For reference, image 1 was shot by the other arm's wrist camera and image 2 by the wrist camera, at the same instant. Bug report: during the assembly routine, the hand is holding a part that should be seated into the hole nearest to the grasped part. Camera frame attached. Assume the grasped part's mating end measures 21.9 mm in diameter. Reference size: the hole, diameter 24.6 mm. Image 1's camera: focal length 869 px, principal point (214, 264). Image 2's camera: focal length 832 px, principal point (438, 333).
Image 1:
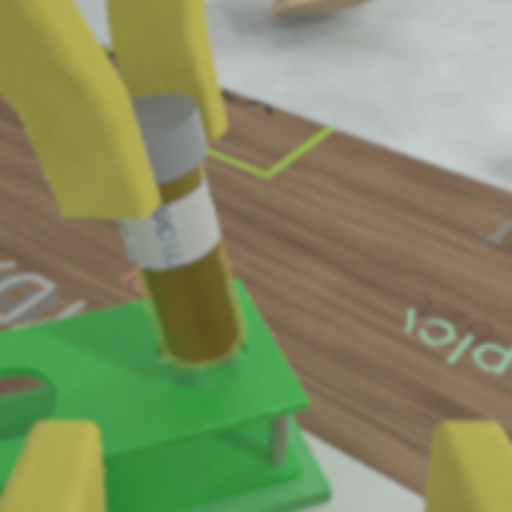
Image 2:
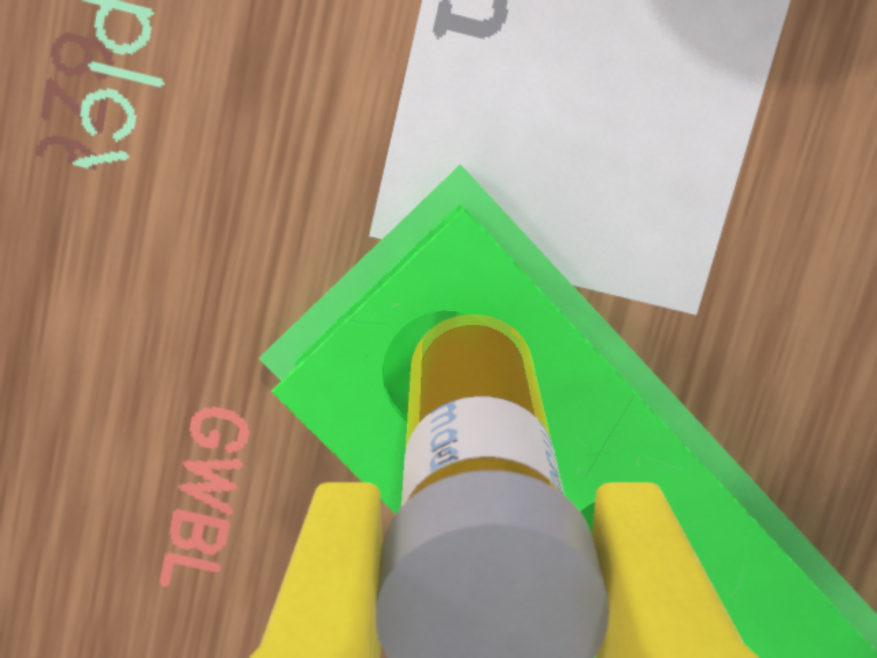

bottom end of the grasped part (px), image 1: (204, 343)
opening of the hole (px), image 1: (201, 355)
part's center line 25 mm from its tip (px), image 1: (180, 262)
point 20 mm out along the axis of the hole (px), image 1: (200, 298)
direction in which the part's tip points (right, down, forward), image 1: [0.23, 0.82, 0.52]
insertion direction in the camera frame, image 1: [0.00, 0.78, 0.63]
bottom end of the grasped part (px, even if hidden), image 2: (471, 367)
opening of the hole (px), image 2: (446, 373)
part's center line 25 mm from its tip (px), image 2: (477, 441)
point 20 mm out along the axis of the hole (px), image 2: (447, 400)
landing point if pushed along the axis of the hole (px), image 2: (469, 356)
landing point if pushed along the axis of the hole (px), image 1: (205, 370)

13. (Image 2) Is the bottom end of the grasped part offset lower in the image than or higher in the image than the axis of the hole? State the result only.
higher

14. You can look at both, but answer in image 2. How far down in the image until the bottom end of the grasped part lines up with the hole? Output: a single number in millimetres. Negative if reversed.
3

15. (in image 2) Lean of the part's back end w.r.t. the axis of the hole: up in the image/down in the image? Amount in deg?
14° down

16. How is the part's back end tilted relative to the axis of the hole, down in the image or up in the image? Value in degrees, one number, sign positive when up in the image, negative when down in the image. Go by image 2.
-14
